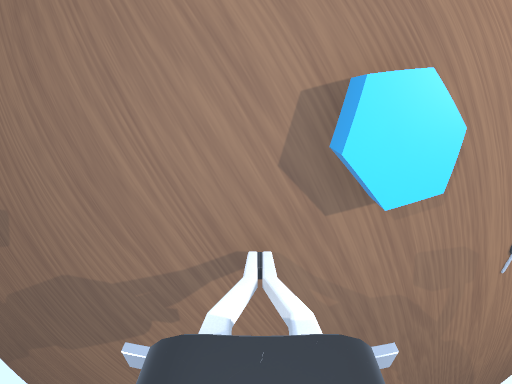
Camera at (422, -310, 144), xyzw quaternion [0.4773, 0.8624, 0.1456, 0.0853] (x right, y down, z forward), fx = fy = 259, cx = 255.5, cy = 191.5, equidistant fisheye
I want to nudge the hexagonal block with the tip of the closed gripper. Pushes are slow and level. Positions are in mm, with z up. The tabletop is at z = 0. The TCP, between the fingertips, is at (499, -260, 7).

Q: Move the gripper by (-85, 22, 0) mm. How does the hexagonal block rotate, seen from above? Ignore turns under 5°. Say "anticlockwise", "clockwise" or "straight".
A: straight

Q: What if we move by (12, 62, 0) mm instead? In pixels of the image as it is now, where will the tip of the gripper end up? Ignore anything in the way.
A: (322, 303)

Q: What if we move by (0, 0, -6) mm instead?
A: (259, 252)
